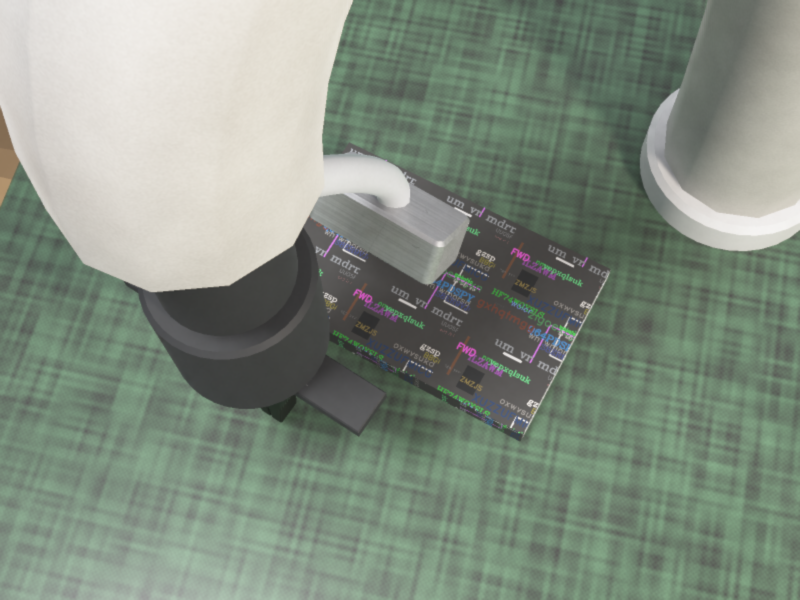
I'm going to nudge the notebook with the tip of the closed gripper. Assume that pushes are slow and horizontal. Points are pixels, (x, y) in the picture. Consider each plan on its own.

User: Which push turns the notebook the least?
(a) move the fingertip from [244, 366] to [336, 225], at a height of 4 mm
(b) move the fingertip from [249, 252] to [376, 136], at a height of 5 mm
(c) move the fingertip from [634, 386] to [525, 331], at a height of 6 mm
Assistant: (c)

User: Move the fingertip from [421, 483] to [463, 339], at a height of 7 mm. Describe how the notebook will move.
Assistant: It slides, and turns counterclockwise by about 10° (seen from above).

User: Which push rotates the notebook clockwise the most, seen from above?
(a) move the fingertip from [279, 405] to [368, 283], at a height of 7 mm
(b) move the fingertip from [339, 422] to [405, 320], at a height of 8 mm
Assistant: (a)

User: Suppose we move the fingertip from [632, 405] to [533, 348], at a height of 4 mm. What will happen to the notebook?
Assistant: It slides along with almost no turn.

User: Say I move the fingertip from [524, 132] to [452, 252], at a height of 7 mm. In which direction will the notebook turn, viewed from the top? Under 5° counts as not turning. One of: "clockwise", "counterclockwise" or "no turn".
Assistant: no turn

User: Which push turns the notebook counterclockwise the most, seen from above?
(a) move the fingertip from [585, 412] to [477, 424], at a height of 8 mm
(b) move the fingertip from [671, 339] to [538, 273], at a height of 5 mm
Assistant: (b)

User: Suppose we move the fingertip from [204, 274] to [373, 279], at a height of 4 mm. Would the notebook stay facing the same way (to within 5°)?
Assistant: Yes

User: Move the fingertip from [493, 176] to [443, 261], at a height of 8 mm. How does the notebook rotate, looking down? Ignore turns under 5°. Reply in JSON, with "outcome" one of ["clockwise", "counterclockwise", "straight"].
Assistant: {"outcome": "straight"}

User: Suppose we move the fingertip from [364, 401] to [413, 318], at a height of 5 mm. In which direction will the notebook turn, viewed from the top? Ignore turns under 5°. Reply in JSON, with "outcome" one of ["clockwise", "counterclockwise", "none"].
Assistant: {"outcome": "none"}

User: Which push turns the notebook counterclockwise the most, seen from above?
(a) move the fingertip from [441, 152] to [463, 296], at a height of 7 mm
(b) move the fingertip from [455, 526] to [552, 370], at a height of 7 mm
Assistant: (b)

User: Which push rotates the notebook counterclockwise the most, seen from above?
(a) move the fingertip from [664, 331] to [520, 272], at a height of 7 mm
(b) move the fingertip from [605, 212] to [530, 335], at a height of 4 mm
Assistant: (a)
